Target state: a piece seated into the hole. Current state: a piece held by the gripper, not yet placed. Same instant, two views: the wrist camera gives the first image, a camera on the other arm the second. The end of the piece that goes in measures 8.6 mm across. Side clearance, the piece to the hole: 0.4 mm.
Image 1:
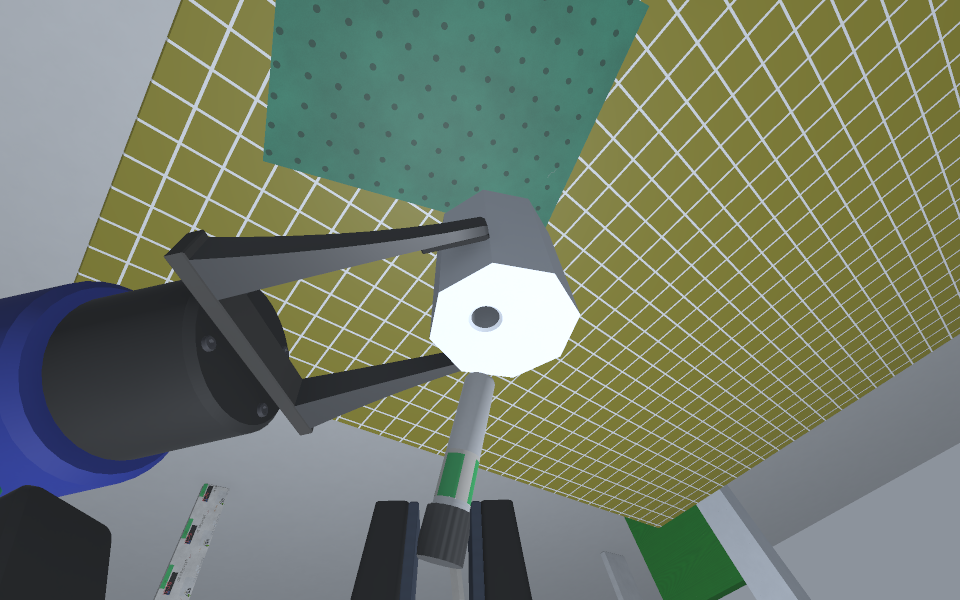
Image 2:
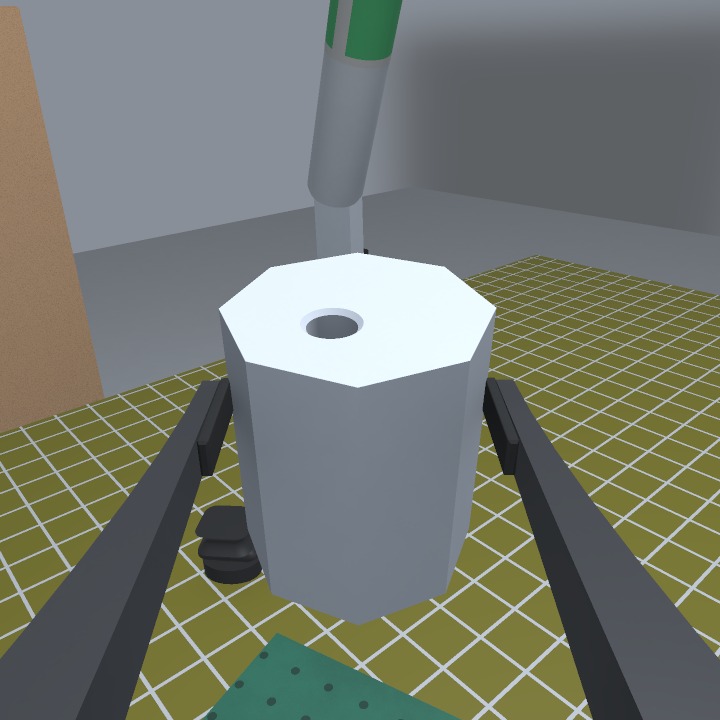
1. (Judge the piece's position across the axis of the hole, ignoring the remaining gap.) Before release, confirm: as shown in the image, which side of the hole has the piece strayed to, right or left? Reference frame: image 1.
Left
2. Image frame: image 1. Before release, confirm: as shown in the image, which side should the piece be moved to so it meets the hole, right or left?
Right
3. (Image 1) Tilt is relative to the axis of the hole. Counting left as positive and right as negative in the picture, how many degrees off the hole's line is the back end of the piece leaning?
15°
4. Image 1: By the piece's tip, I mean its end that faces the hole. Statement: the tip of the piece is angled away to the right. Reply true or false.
true
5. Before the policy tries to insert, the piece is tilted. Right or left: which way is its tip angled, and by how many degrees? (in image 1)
Right, 15 degrees
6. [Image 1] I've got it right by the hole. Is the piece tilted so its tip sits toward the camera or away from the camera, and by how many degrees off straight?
Tip toward the camera, 12°
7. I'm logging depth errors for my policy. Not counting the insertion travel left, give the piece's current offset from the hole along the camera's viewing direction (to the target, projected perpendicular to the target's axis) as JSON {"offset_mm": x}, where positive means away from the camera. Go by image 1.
{"offset_mm": 1}
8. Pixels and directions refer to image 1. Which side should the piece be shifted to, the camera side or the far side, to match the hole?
The camera side, 1 mm.
